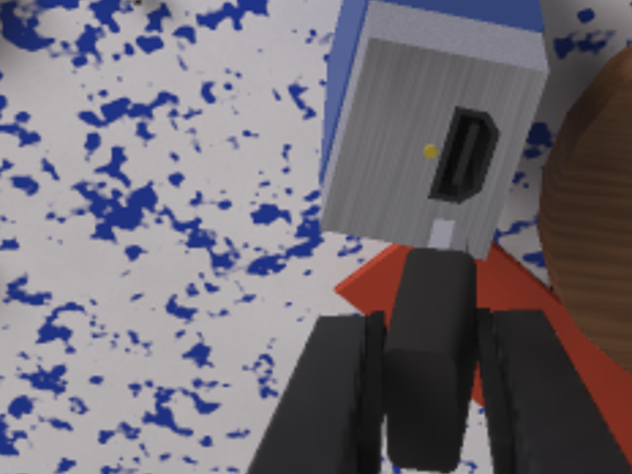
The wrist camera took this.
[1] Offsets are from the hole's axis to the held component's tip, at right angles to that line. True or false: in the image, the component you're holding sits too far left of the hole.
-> True
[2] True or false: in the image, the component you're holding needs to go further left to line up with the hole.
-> False
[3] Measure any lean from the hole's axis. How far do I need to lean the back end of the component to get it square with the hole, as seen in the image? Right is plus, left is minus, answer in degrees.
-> 10°
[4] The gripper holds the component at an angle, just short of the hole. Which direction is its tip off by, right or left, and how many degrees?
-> Right, 10 degrees
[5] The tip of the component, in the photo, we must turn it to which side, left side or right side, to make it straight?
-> left
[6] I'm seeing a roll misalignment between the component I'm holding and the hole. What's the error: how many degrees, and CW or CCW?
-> 16° CCW
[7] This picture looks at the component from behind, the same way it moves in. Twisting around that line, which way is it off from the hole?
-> Counterclockwise.
